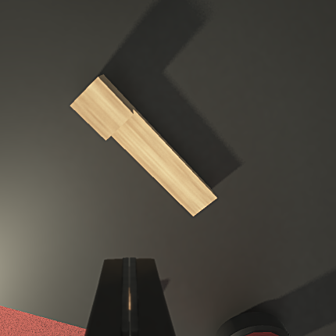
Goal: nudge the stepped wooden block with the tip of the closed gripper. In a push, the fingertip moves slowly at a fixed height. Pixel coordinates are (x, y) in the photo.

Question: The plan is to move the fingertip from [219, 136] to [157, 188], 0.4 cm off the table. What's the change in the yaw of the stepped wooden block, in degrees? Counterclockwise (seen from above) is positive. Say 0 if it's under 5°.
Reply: -31
